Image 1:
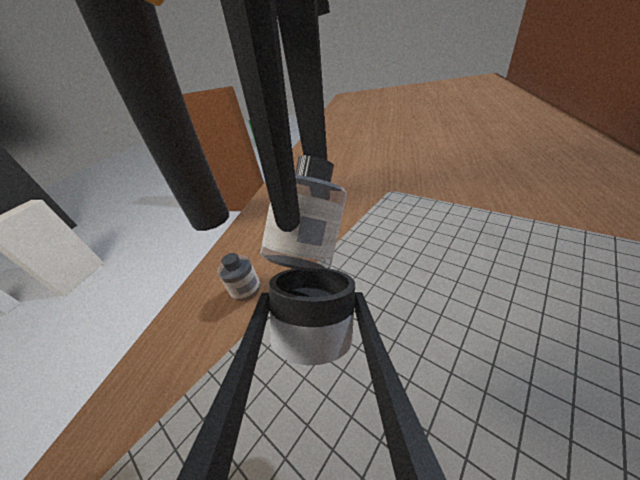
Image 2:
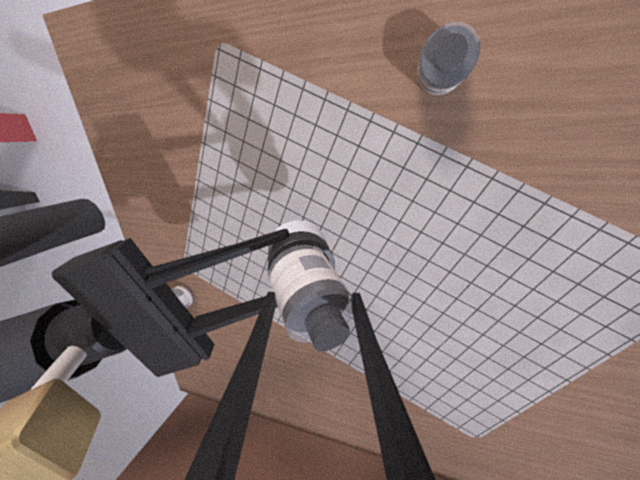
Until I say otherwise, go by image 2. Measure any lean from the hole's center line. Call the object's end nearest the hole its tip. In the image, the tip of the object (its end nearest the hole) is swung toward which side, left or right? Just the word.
left
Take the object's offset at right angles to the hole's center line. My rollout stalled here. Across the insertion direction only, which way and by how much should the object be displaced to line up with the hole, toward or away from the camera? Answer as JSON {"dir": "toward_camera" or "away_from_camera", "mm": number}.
{"dir": "away_from_camera", "mm": 9.4}
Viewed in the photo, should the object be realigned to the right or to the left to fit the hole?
Right
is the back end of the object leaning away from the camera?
yes
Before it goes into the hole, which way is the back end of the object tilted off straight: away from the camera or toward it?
The back end is tilted 9° away from the camera.
